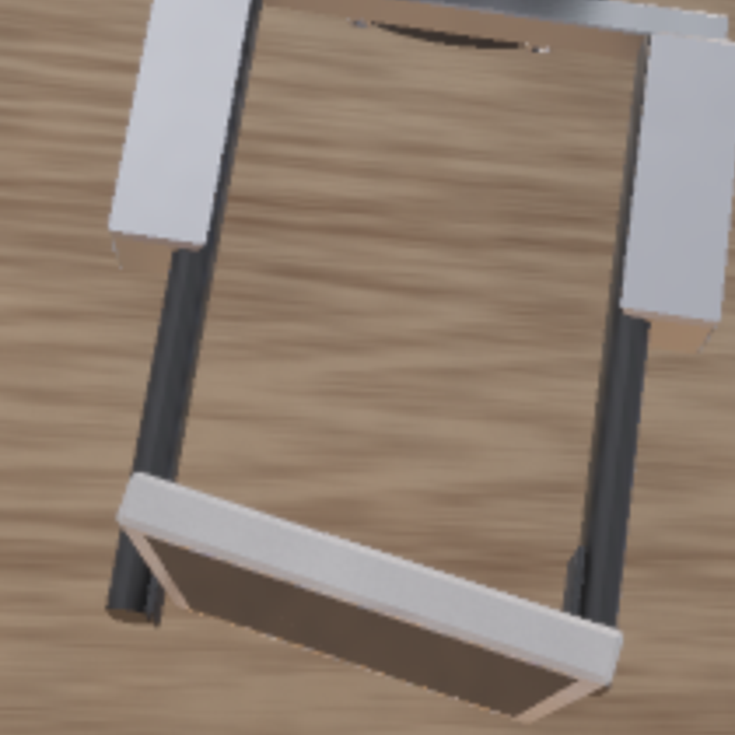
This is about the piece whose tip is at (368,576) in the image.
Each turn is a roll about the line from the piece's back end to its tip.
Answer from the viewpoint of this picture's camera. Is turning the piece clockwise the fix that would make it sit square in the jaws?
no
